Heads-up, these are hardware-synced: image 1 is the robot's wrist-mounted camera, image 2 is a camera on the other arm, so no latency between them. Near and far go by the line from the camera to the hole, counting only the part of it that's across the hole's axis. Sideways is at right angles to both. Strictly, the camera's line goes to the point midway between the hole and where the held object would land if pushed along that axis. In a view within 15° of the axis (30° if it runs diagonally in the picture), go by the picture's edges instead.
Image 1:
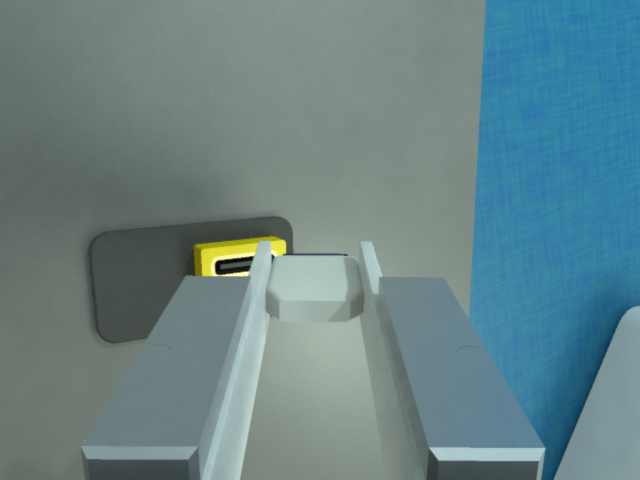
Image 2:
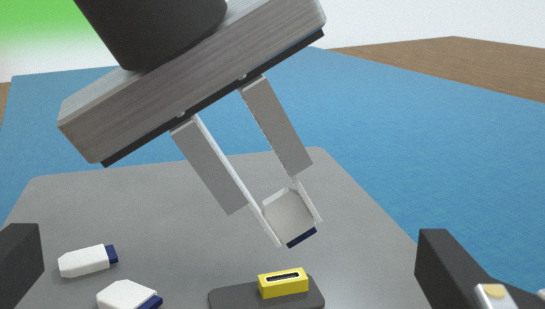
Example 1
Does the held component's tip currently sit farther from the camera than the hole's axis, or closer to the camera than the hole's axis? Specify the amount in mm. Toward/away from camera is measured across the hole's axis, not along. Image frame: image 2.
7.6 mm farther

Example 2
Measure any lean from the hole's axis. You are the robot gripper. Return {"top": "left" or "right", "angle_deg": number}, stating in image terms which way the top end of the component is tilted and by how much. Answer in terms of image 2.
{"top": "left", "angle_deg": 24}

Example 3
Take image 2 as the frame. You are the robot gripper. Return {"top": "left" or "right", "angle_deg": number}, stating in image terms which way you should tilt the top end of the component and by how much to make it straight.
{"top": "right", "angle_deg": 24}

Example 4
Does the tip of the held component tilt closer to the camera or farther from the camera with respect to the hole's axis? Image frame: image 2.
Farther

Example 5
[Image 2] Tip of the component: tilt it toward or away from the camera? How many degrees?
Toward, 14°

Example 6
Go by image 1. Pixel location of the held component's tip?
(315, 260)

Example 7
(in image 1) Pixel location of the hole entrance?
(245, 264)

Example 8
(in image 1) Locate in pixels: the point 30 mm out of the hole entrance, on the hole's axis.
(282, 285)

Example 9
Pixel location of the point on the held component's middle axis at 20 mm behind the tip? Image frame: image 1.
(314, 284)

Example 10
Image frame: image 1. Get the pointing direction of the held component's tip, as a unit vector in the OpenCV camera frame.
[-0.01, -0.29, 0.96]

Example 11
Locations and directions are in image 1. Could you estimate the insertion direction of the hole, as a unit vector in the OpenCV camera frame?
[-0.46, -0.16, 0.87]

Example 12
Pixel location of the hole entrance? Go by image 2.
(282, 276)

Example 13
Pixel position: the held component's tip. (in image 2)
(302, 238)

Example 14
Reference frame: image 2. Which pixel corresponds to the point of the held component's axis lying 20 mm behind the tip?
(288, 216)

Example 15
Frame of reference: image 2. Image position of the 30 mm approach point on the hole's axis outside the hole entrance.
(281, 234)

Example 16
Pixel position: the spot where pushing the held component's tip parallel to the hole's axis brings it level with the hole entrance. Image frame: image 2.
(302, 269)

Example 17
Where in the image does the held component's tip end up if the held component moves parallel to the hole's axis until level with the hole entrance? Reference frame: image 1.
(284, 248)

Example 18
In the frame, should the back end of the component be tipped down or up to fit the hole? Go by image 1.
up

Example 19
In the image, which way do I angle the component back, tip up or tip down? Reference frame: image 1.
Tip down
